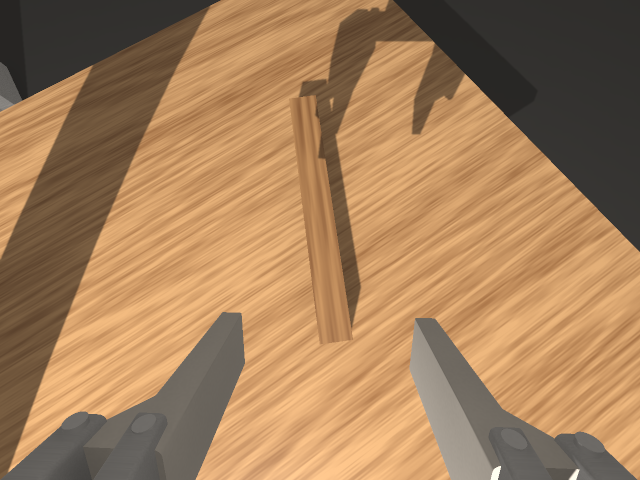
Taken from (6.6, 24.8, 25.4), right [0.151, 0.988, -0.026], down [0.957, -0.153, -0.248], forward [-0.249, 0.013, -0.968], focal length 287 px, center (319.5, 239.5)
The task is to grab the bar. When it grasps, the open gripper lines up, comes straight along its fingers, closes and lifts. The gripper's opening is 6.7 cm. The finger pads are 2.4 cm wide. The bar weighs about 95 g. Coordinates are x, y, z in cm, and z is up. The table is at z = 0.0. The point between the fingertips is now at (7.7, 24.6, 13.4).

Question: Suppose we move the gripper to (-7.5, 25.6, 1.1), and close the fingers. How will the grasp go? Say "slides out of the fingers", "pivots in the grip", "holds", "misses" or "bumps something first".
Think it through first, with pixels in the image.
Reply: Open fingertips: (277, 158) and (348, 159)
Their height above the table: 1.1 cm
Way in: clear.
The fingers overlap it by 2.7 cm from their tips.
Width at the pads: 2.9 cm
Once gripped, the pads press on it head-on.
Weight: about 95 g
Center of mass: (317, 211)
The pads can hold that.
Answer: holds

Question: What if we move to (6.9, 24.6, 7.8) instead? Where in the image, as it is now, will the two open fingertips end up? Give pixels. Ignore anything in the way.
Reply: (269, 317) and (382, 321)

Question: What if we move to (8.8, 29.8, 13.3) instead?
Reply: (377, 347) and (551, 353)

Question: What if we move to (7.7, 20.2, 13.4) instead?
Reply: (135, 356) and (303, 362)

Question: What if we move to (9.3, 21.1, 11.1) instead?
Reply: (185, 382) and (330, 387)

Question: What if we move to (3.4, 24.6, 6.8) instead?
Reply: (266, 263) and (368, 265)

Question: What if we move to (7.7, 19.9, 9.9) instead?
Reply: (171, 347) and (301, 352)

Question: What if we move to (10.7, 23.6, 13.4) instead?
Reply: (223, 426) and (403, 434)

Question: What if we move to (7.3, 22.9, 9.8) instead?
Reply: (231, 331) and (359, 335)
